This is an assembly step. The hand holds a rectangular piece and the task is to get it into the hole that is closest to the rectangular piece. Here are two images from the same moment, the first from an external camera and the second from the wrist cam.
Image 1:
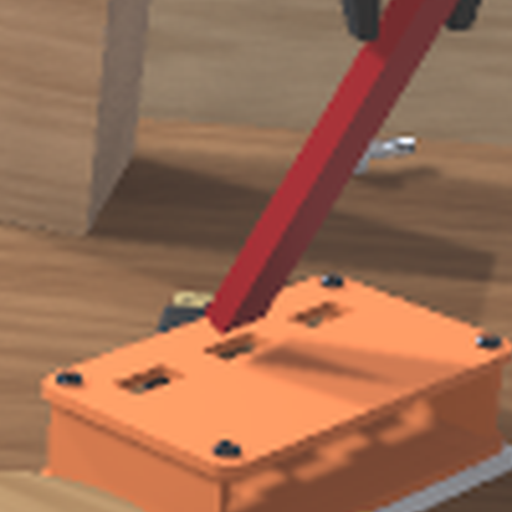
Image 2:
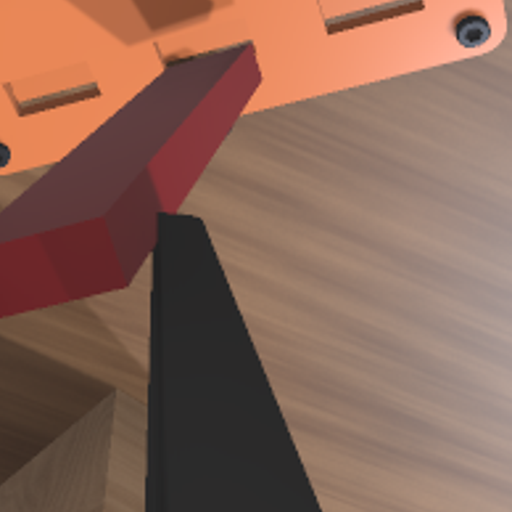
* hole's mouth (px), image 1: [238, 346]
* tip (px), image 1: [233, 316]
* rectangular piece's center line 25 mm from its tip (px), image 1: [281, 237]
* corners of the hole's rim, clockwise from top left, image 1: [200, 349], [249, 331], [275, 342], [226, 360]
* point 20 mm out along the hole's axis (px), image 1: [243, 263]
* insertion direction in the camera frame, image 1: [-0.02, 0.93, 0.38]
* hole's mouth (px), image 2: [204, 48]
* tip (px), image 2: [214, 73]
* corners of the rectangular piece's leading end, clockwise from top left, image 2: [167, 67], [251, 42], [262, 79], [179, 104]
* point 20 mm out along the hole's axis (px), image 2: [205, 121]
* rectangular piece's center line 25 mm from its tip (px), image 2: [188, 103]
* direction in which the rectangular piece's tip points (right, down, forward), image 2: [0.25, -0.23, 0.94]
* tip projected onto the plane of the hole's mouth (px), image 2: [214, 48]
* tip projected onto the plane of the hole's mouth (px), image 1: [231, 347]

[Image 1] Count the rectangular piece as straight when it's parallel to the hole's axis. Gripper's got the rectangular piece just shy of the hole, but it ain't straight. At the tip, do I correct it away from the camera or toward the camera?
Toward

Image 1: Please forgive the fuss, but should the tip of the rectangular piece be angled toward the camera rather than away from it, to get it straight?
Yes

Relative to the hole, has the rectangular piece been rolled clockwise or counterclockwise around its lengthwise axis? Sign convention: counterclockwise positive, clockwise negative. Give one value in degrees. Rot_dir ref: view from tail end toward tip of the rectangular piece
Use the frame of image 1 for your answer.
+2.4

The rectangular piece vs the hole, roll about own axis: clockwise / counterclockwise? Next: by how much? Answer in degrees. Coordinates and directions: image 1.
2.4 degrees counterclockwise

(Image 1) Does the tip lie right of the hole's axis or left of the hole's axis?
left

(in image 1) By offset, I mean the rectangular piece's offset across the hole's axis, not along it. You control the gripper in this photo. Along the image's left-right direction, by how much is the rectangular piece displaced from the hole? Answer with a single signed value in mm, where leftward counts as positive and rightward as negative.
+1.4 mm

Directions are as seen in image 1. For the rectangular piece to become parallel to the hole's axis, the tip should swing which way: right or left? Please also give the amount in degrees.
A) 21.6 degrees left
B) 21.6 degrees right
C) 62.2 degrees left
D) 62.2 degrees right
B

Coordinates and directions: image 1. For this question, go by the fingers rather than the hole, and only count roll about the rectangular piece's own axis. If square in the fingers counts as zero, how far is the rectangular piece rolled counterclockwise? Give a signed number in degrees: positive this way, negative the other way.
+24.2
